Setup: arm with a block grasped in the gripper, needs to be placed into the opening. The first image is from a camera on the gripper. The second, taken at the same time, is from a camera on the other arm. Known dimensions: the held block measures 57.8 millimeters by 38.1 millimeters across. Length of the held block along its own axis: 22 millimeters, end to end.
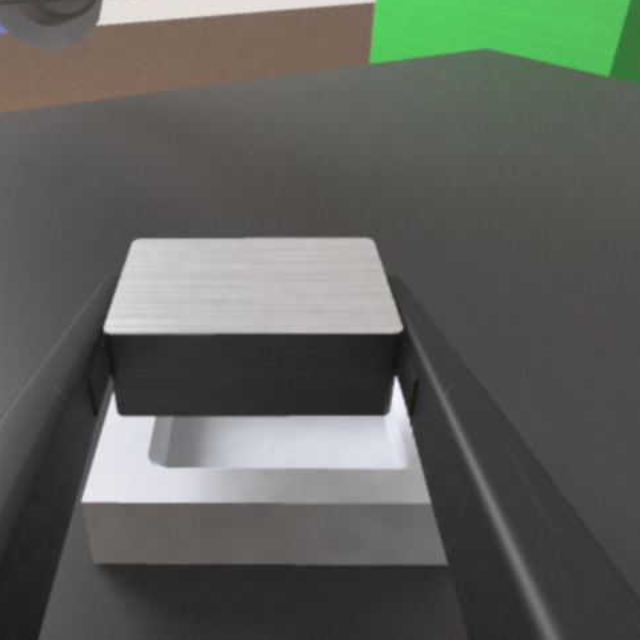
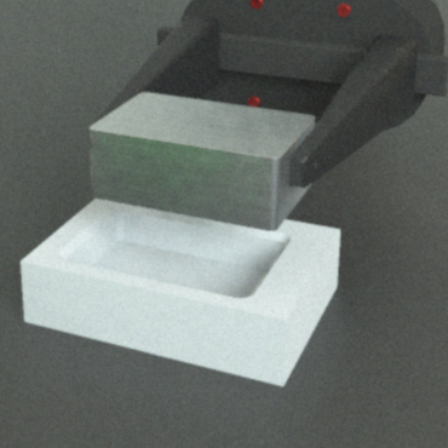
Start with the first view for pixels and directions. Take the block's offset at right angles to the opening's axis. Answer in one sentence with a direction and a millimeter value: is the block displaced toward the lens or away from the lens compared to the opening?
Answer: It is displaced 5 mm toward the lens.

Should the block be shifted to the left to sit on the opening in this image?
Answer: No
